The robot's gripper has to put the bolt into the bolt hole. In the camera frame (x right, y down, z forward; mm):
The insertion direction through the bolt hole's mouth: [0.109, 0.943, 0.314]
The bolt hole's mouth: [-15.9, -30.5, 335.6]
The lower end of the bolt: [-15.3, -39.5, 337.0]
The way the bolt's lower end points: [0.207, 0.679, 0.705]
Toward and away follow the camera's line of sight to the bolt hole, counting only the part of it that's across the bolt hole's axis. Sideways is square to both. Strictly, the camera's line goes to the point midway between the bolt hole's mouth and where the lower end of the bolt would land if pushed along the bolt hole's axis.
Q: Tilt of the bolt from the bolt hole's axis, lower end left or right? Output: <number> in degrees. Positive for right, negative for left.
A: 8
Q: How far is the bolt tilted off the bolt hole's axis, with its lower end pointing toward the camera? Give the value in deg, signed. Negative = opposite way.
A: -27
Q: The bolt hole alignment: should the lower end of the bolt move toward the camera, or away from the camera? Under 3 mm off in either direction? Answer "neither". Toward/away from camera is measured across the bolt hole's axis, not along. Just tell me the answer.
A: toward
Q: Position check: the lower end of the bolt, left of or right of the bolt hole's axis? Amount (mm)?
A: right, 1.8 mm
